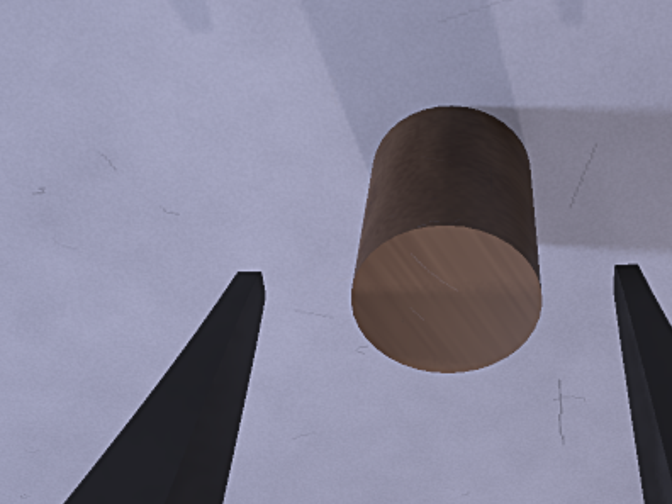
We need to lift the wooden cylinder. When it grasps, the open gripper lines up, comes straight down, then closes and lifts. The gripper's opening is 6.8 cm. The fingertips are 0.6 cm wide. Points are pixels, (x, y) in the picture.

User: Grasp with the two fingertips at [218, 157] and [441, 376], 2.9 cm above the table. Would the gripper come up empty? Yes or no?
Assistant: Yes
